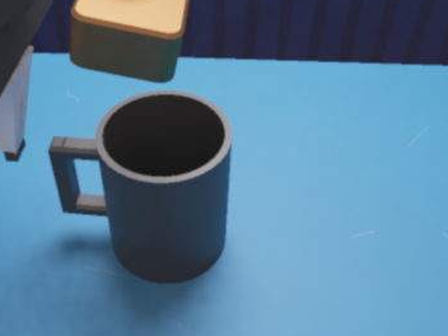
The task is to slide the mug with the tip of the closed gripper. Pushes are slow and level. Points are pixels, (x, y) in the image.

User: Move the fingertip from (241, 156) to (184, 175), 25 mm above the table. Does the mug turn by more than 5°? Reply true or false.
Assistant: true
